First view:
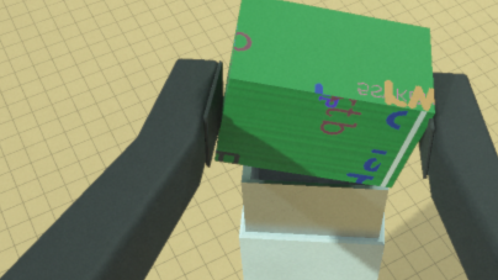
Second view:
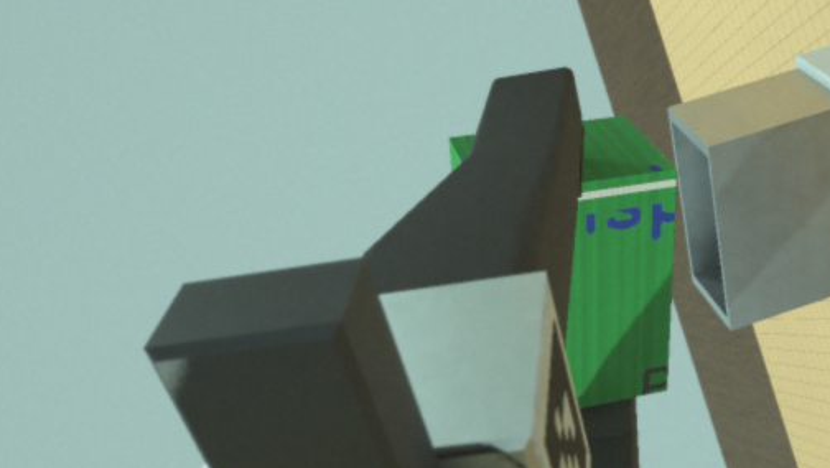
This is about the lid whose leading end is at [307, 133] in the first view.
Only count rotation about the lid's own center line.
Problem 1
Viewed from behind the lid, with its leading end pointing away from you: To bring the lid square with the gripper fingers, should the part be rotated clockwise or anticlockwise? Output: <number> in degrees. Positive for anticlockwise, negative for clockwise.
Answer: 0.1
